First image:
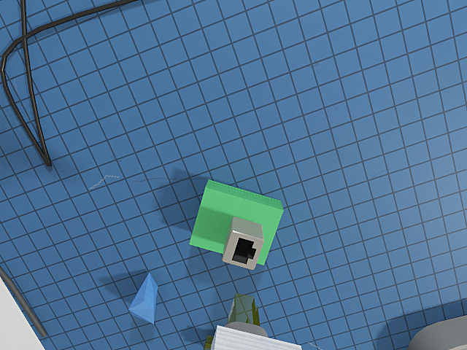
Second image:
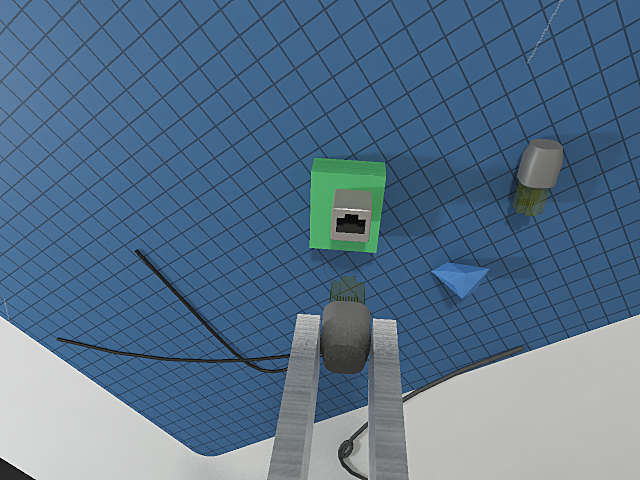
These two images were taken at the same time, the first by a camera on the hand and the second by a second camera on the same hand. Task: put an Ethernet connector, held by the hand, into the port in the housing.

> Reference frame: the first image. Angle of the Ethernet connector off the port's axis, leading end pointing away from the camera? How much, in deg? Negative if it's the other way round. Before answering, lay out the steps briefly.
If it were straight, the Ethernet connector would be seen about 38° from end-on
It's seen about 39° from end-on
Its rear end leans 39 - 38 = 1° further from the camera, so its leading end points nearer to the camera
=> -1
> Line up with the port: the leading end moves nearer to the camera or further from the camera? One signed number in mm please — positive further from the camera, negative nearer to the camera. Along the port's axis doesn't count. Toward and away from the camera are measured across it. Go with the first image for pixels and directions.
-0.1
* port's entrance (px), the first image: [242, 251]
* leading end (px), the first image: [240, 308]
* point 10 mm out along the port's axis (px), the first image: [242, 262]
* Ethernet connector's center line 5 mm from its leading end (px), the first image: [240, 318]
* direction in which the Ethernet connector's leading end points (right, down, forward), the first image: [-0.02, -0.26, 0.96]
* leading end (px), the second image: [347, 288]
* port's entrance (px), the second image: [350, 226]
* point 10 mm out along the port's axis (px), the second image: [350, 239]
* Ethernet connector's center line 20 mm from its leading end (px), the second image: [345, 328]
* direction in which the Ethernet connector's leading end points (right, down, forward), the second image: [0.07, -0.52, 0.85]
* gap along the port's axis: 40.1 mm
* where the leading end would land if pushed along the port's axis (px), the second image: [351, 226]
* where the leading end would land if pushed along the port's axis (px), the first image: [242, 251]
